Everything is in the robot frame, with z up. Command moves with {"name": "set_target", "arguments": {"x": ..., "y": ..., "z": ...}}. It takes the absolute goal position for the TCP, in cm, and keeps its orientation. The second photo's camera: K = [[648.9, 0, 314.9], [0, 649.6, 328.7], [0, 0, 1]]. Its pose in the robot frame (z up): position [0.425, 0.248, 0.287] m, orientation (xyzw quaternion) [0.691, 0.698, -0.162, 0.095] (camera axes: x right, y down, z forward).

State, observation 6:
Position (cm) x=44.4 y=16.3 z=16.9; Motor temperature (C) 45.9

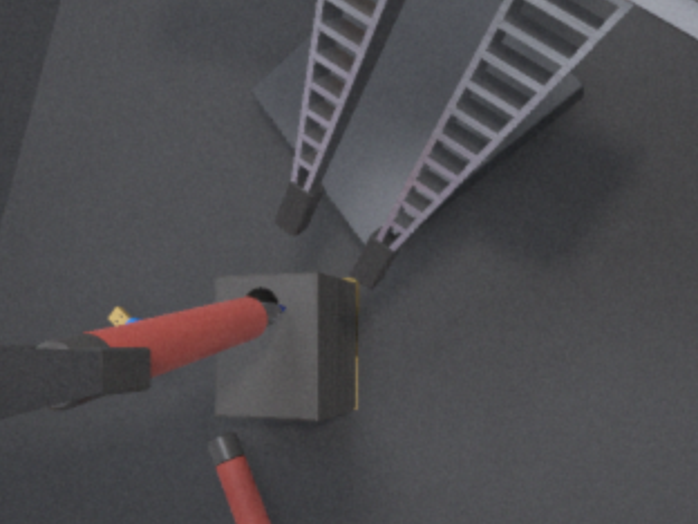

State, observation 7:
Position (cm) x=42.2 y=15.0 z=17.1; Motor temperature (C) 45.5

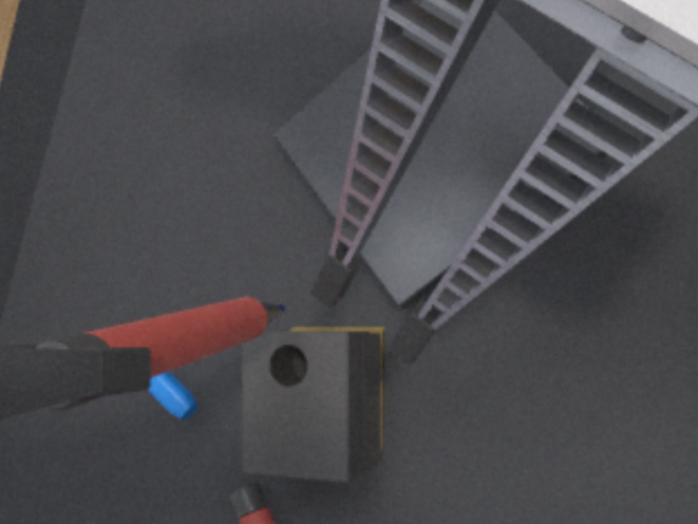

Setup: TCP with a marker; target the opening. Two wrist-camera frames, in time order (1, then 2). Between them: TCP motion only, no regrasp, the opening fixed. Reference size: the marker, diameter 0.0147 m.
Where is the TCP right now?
x=42.2 y=15.0 z=17.1

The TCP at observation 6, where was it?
x=44.4 y=16.3 z=16.9

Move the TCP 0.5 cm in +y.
{"name": "set_target", "arguments": {"x": 42.2, "y": 15.5, "z": 17.1}}
